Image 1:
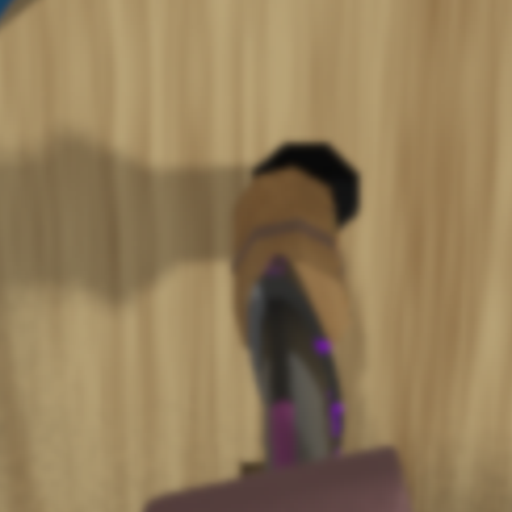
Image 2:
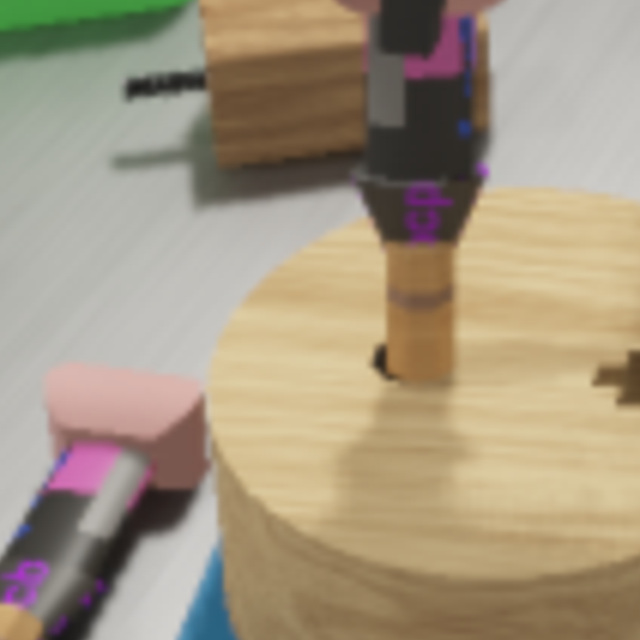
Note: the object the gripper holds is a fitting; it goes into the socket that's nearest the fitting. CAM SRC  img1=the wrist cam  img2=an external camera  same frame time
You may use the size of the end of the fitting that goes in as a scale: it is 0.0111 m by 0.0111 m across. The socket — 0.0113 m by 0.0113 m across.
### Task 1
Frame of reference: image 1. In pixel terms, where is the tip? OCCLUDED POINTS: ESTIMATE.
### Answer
(284, 214)
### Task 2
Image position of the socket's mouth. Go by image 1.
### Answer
(306, 192)
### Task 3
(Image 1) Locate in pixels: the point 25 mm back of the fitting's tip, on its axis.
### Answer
(291, 318)
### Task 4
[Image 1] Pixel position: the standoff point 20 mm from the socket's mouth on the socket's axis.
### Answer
(299, 266)
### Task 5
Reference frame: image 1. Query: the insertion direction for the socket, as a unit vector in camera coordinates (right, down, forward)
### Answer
[0.02, -0.32, 0.95]
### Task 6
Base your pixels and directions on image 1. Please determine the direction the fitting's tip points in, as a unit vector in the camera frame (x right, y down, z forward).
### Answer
[-0.06, -0.34, 0.94]
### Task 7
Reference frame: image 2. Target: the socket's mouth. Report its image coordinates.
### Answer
(409, 358)
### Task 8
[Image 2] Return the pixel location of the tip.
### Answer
(420, 363)
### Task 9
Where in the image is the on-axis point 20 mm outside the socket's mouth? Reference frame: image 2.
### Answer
(404, 259)
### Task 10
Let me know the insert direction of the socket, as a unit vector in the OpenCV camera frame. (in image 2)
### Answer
[-0.02, 0.88, 0.48]
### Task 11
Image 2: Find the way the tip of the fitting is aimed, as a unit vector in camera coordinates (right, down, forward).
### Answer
[-0.05, 0.91, 0.41]
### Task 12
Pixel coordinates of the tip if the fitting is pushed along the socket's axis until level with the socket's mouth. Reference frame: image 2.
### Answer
(421, 368)
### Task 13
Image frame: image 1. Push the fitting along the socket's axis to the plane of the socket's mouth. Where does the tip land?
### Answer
(285, 210)
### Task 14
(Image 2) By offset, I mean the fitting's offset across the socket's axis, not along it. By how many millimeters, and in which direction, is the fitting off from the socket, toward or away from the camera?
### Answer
3 mm toward the camera
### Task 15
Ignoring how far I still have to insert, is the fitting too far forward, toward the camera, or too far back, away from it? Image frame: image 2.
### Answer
It's too far forward.
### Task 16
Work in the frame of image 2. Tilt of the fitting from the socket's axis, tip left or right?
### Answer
left
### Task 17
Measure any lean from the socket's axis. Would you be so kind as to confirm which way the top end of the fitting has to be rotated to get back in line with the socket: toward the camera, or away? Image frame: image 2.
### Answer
Toward
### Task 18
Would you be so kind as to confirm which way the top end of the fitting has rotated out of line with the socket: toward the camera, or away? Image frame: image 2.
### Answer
Away
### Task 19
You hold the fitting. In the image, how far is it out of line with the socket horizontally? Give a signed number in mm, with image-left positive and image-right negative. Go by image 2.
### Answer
-2 mm
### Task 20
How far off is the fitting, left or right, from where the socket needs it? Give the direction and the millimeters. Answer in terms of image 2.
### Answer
2 mm right
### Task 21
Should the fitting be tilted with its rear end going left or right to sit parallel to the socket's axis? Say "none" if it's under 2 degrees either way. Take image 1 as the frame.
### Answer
left
